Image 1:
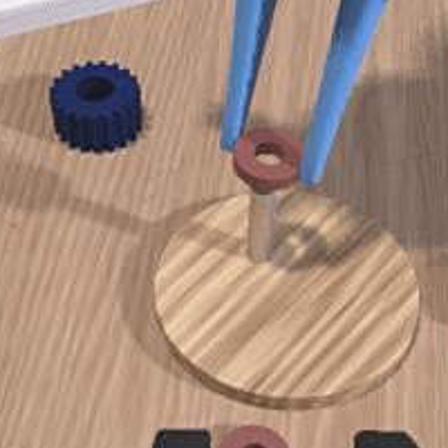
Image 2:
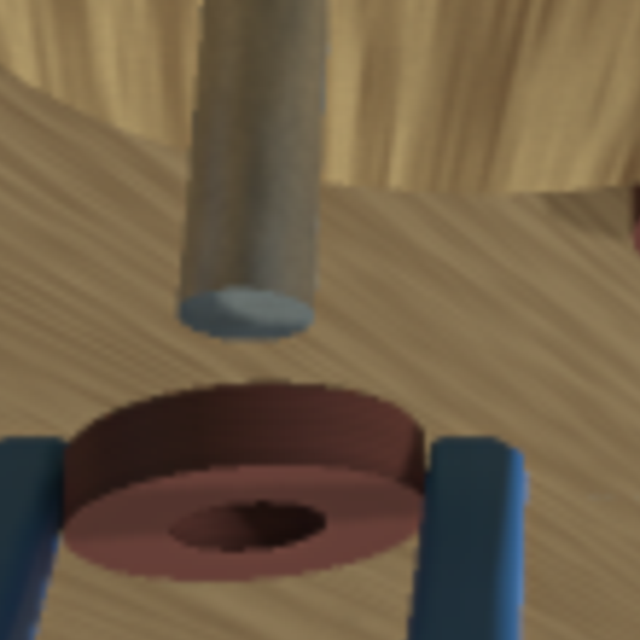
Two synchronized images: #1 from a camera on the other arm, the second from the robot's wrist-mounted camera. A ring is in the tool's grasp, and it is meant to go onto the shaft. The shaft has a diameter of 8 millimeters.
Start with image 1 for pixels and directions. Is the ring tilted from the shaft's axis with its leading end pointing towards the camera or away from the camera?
away
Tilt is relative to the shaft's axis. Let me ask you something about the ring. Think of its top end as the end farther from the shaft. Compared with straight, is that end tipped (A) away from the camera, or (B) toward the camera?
B
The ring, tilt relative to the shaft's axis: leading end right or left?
left
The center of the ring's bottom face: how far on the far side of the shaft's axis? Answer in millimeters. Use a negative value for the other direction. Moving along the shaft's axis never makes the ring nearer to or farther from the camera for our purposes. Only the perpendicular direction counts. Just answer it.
0.0
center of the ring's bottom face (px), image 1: [267, 165]
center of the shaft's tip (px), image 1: [263, 185]
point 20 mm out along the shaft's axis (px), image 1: [267, 133]
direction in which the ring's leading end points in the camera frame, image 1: [-0.08, 0.57, 0.82]
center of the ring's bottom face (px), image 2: [246, 446]
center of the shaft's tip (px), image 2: [245, 315]
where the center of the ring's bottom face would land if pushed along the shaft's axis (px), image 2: [255, 313]
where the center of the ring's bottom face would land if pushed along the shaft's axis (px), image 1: [266, 185]
